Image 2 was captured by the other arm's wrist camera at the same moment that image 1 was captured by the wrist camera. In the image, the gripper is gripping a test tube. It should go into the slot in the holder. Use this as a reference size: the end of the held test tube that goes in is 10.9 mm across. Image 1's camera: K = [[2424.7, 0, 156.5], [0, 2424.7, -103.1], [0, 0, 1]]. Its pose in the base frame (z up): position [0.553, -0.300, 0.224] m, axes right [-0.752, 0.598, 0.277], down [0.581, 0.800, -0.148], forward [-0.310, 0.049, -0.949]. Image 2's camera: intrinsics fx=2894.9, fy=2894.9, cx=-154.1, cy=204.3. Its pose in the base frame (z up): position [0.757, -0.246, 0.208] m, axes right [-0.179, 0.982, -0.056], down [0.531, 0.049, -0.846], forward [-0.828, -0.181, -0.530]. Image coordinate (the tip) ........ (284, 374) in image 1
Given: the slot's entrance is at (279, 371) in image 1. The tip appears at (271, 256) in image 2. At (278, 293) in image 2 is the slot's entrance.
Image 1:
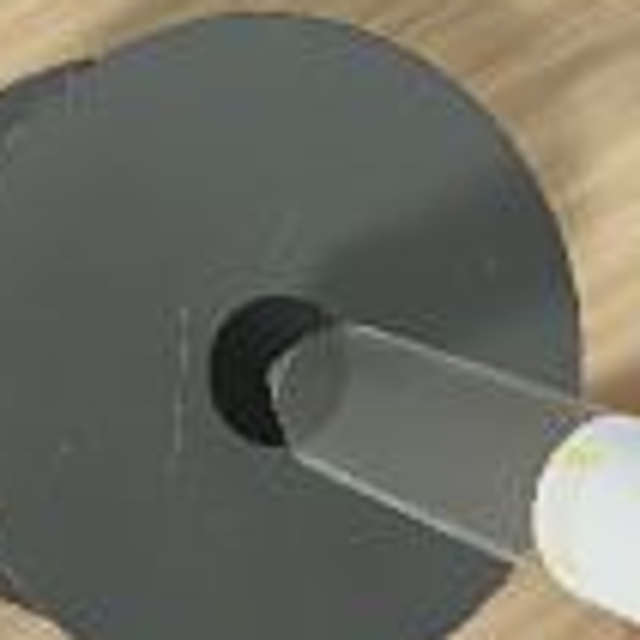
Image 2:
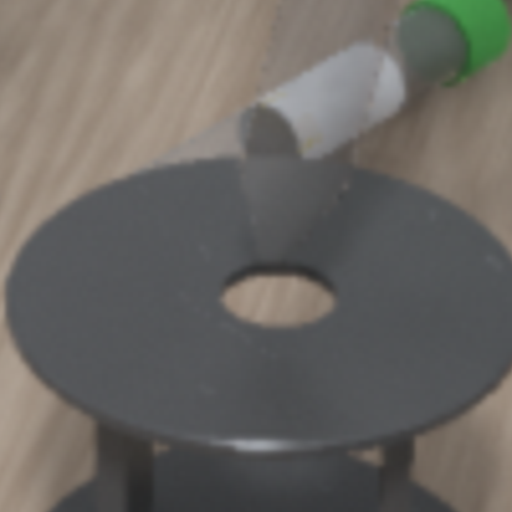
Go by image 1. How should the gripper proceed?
Tilt the test tube's rear end 7° up in the image and 9° closer to the camera, pivoting on its tip. Shift the test tube 1.3 mm farther from the camera. Then guide it straight in.
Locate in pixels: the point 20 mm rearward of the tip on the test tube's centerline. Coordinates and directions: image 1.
(414, 427)
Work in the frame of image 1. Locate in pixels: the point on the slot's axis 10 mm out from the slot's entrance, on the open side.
(322, 376)
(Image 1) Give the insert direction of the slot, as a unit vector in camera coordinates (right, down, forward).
[-0.28, 0.15, 0.95]
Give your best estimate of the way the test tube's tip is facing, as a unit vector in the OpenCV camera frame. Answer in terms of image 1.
[-0.40, 0.00, 0.92]
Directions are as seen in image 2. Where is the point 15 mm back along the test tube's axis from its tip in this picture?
(304, 131)
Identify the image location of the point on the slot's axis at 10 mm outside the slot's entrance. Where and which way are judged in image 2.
(281, 210)
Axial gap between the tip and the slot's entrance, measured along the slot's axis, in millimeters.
5.2 mm
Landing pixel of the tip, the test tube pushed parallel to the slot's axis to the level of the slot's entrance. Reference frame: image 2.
(270, 298)
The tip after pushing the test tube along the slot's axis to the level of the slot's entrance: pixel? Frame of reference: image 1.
(262, 372)
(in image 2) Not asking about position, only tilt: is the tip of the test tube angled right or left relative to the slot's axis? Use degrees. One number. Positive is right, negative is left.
-11
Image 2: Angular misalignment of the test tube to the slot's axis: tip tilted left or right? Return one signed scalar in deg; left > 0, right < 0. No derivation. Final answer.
11
